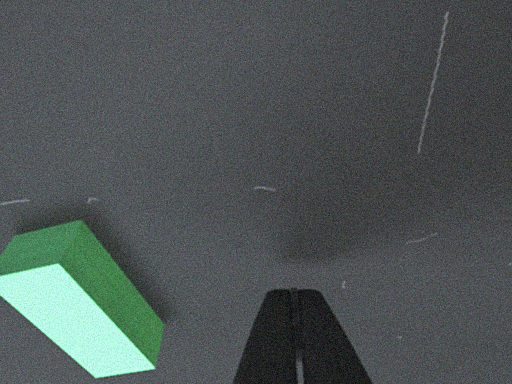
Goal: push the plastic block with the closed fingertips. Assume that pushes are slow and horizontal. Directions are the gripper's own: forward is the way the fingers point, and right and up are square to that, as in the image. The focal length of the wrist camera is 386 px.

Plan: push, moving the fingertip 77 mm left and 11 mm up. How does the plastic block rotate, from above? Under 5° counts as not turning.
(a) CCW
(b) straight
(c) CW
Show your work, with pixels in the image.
The push goes from (293, 294) to (0, 268).
In the image, it goes mostly left.
The center of mass is at (89, 306). Projected to the push's height, it's at (87, 312).
The push's line passes above the center of mass.
Pushing left, above the center of mass, turns it counterclockwise.
Answer: a

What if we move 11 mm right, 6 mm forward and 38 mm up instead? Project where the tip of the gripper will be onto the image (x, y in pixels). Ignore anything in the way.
(350, 169)

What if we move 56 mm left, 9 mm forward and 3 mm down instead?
(105, 275)

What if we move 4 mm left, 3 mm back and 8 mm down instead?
(278, 319)

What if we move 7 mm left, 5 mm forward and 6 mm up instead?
(267, 267)
